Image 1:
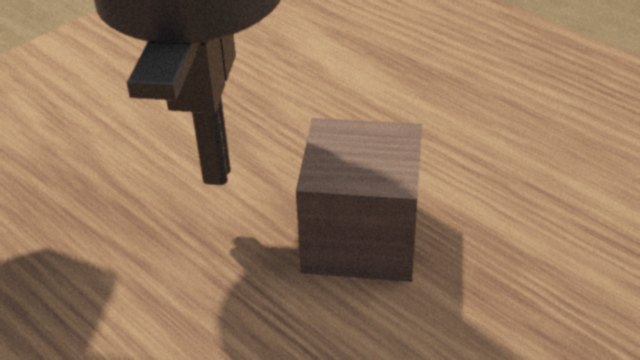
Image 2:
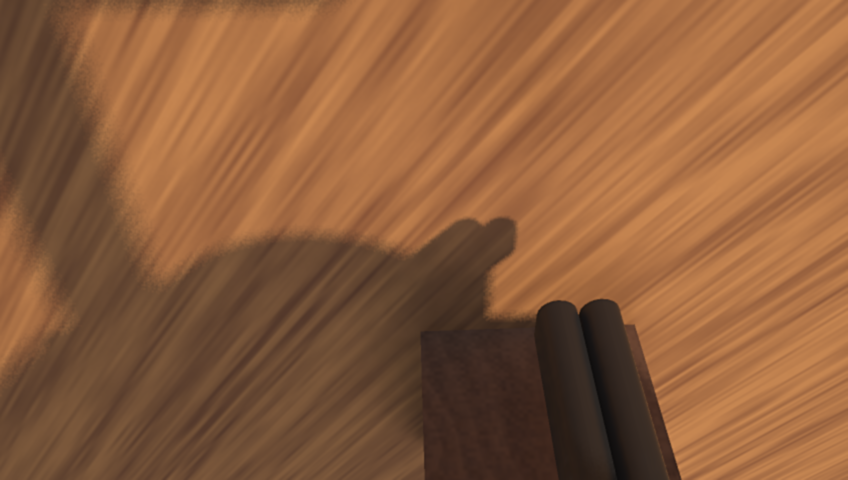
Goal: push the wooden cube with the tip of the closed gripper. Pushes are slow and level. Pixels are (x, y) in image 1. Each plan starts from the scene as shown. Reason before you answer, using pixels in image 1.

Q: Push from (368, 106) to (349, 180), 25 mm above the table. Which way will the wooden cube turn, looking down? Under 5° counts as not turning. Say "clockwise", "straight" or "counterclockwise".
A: Center of mass: (361, 198)
Looking along the push, its line passes 5 mm right of the center of mass.
Pushing on the right turns it counterclockwise.
Answer: counterclockwise

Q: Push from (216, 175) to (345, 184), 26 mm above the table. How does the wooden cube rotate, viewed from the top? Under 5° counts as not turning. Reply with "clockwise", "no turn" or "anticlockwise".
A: Center of mass: (361, 198)
The line of the push goes through the center of mass.
That leaves almost no lever to turn it.
Answer: no turn

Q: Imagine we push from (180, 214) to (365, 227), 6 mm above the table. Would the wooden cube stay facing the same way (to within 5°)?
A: Center of mass: (361, 198)
The line of the push goes through the center of mass.
That leaves almost no lever to turn it.
Answer: Yes

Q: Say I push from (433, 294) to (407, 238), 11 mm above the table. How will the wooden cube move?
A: Center of mass: (361, 198)
Looking along the push, its line passes 13 mm right of the center of mass.
Pushing on the right turns it counterclockwise.
Answer: It slides, and turns counterclockwise by about 20° (seen from above).

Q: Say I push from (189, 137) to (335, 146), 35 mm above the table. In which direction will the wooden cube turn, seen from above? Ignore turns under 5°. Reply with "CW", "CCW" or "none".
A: Center of mass: (361, 198)
Looking along the push, its line passes 10 mm left of the center of mass.
Pushing on the left turns it clockwise.
Answer: CW

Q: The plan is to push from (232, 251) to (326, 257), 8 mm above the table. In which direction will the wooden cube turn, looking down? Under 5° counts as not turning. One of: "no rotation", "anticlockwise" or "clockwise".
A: Center of mass: (361, 198)
Looking along the push, its line passes 19 mm right of the center of mass.
Pushing on the right turns it counterclockwise.
Answer: anticlockwise

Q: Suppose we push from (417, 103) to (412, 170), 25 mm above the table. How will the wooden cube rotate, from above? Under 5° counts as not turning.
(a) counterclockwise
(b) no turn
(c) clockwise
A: Center of mass: (361, 198)
Looking along the push, its line passes 17 mm left of the center of mass.
Pushing on the left turns it clockwise.
Answer: c

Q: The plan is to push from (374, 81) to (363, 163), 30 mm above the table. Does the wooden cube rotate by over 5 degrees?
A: Center of mass: (361, 198)
The line of the push goes through the center of mass.
That leaves almost no lever to turn it.
Answer: No.
